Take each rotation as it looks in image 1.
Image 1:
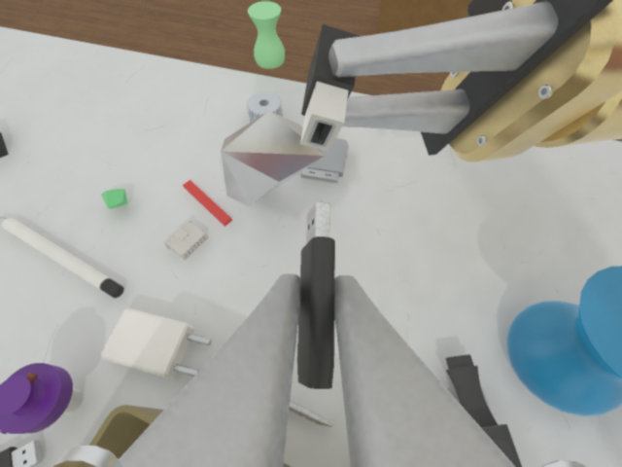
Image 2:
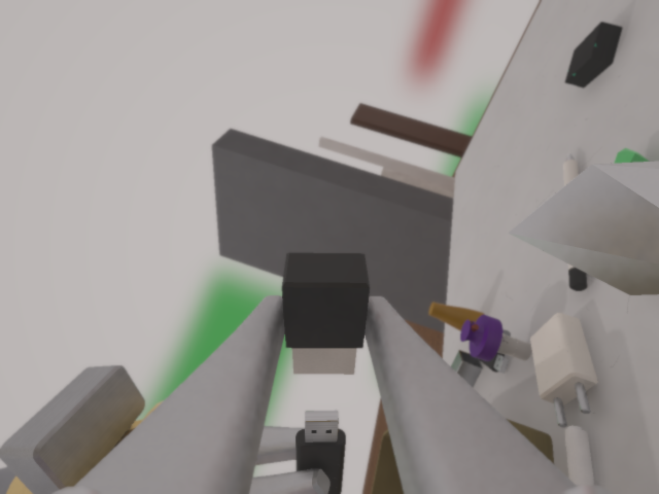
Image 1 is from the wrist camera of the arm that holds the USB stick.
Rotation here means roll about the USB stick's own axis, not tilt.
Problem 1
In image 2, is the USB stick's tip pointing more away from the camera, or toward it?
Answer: toward

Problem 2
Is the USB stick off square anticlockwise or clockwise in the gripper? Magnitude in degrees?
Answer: clockwise, 15.0°

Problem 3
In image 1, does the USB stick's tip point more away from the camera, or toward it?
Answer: away
